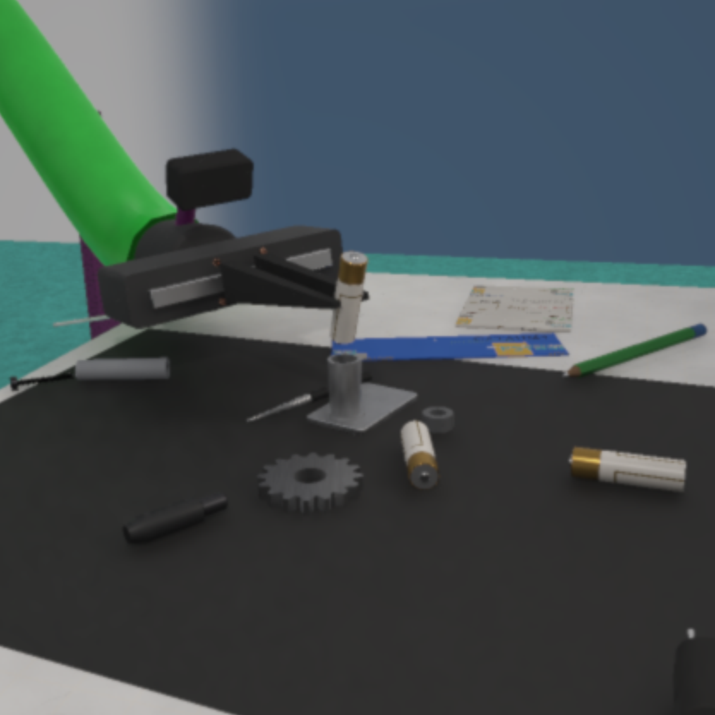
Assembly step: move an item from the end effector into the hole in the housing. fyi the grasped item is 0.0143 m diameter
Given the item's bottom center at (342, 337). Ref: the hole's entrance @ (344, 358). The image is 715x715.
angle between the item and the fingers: 112 degrees
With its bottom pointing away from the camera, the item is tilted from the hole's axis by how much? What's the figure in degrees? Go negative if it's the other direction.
15
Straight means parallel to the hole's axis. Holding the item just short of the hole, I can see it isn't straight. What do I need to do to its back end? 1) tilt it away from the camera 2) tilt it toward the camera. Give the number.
1
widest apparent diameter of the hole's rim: 27 px
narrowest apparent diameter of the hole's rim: 9 px
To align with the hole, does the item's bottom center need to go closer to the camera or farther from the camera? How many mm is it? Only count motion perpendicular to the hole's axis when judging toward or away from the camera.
Hard to tell from this view: somewhere between 6.0 mm closer and 7.0 mm farther. I'd look again from closer, or from another side.
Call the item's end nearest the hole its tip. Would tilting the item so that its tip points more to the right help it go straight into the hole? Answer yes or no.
yes
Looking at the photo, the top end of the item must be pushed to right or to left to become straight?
left
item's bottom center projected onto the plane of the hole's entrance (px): (342, 359)
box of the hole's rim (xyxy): [330, 354, 357, 363]
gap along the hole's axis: 13.1 mm
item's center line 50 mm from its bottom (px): (354, 257)
